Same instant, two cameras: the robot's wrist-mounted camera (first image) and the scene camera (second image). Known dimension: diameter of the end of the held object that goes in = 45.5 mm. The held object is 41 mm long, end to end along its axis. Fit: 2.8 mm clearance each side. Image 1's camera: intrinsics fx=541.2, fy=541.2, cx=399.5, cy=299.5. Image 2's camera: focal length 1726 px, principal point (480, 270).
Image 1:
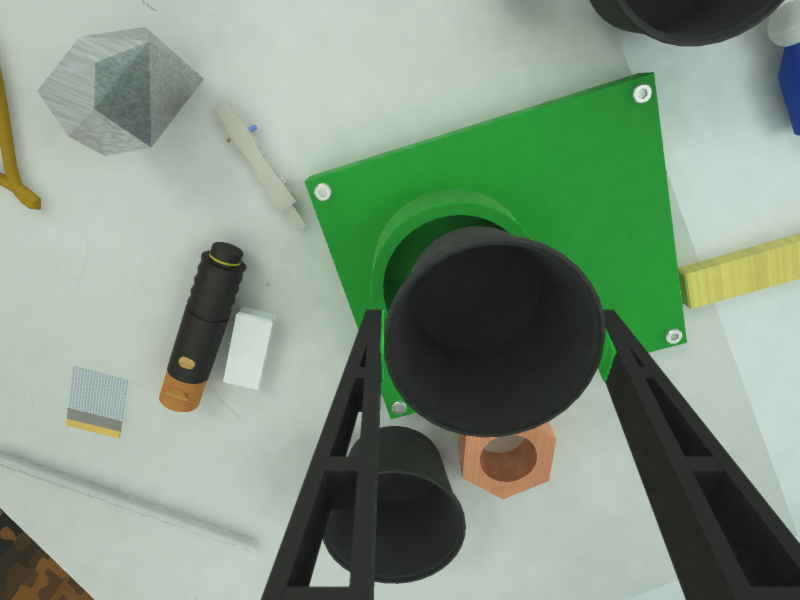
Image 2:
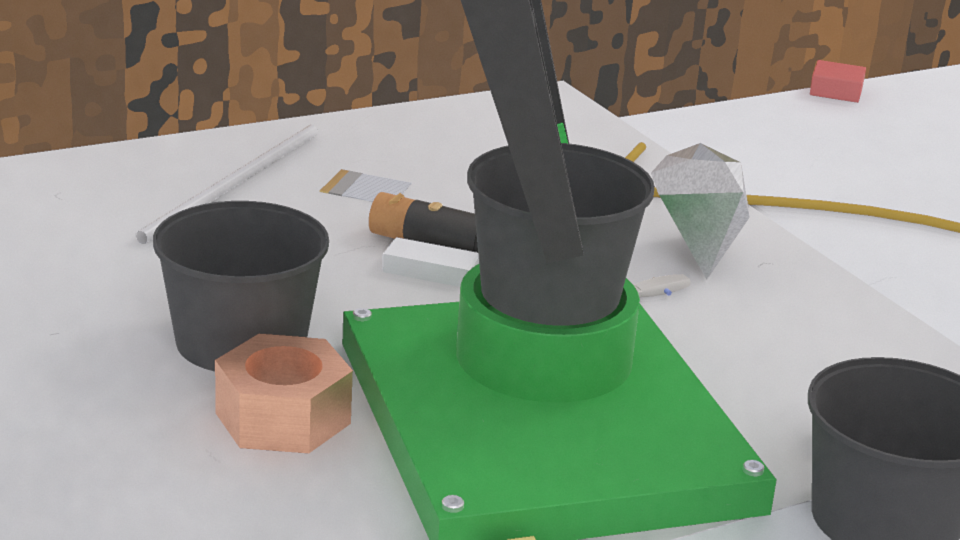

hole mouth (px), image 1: (457, 288)
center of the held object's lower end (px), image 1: (474, 291)
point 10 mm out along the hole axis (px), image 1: (460, 298)
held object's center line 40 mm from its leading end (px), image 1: (493, 343)
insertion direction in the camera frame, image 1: [0.00, -0.36, 0.93]
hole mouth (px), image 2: (550, 291)
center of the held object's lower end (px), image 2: (550, 291)
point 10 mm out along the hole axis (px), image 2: (552, 264)
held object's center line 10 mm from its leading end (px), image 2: (553, 264)
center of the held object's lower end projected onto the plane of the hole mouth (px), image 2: (549, 299)
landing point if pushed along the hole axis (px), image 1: (473, 289)

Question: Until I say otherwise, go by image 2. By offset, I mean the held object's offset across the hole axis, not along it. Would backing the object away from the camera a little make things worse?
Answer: No

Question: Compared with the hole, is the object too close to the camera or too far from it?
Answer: Too close
